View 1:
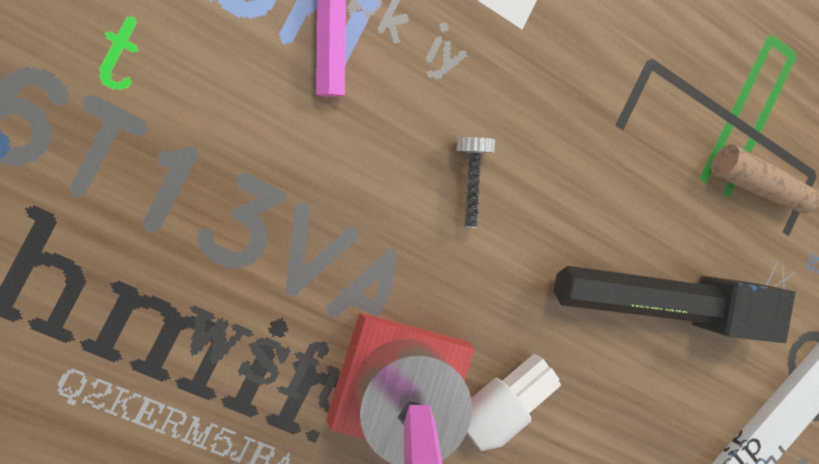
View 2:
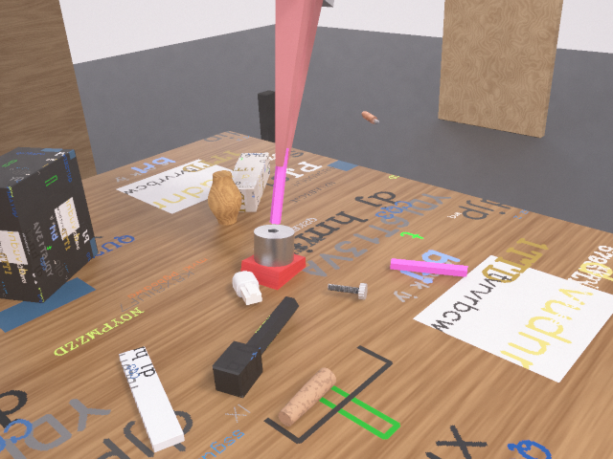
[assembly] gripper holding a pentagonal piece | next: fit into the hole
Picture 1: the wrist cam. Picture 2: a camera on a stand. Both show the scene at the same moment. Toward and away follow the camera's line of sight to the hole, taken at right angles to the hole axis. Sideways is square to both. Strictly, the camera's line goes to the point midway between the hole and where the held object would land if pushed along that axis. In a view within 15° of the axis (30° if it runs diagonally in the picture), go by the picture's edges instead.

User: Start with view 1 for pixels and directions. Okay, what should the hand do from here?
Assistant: Tilt the pentagonal piece's back end 6° right and 7° to the far side, pivoting on its tip. Roll it 17° clockwise, as seen from its back end. Move the pentagonal piece 1.1 mm left and 1.2 mm to the far side. Then guide it straight in.
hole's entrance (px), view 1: (413, 416)
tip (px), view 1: (419, 418)
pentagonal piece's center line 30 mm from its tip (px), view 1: (422, 454)
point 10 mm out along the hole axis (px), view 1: (420, 428)
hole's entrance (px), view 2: (273, 230)
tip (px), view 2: (275, 222)
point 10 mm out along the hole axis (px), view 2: (273, 218)
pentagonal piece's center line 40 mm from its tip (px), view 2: (280, 171)
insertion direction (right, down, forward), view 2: [-0.03, 0.94, 0.35]
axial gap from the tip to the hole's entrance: 6.8 mm
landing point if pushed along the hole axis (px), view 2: (275, 231)
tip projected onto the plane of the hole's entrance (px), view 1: (415, 410)
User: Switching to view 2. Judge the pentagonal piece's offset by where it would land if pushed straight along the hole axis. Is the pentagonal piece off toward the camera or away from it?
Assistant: toward
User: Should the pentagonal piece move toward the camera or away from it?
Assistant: away
